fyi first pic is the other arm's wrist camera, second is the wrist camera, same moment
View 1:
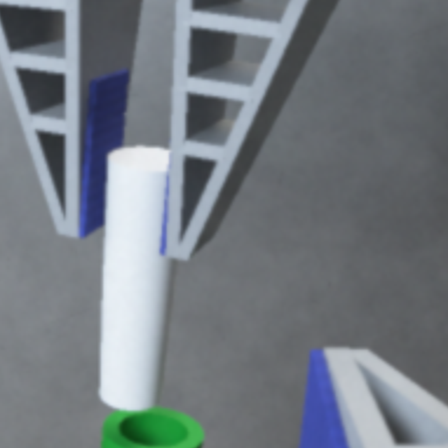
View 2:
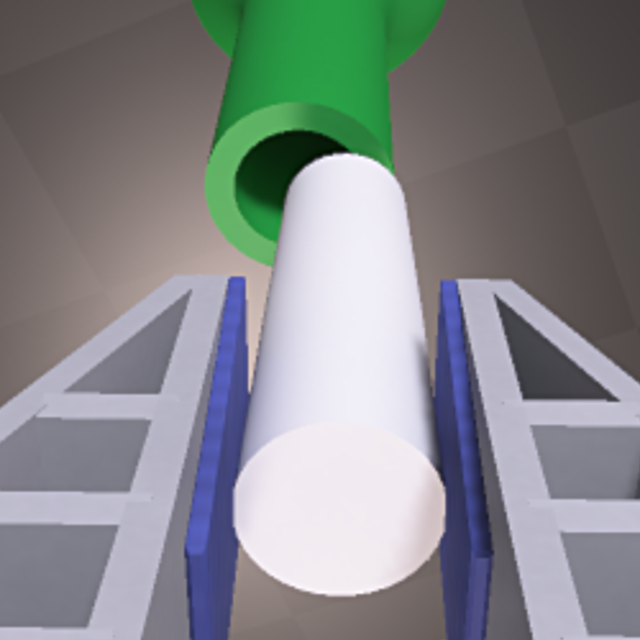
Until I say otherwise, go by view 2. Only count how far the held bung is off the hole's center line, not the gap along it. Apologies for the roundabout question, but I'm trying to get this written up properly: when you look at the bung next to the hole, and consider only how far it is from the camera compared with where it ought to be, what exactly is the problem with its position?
It's too close to the camera
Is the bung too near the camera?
Yes
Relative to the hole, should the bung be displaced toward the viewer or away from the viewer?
Away from the viewer
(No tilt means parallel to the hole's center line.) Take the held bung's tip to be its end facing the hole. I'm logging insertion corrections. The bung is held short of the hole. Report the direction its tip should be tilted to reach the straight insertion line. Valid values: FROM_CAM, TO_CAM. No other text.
TO_CAM
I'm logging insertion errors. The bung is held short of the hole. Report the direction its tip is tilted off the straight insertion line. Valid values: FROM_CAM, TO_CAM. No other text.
FROM_CAM
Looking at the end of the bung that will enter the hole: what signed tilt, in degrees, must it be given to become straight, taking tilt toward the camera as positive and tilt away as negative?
3°
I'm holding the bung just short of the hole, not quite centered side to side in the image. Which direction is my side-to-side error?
Rightward.
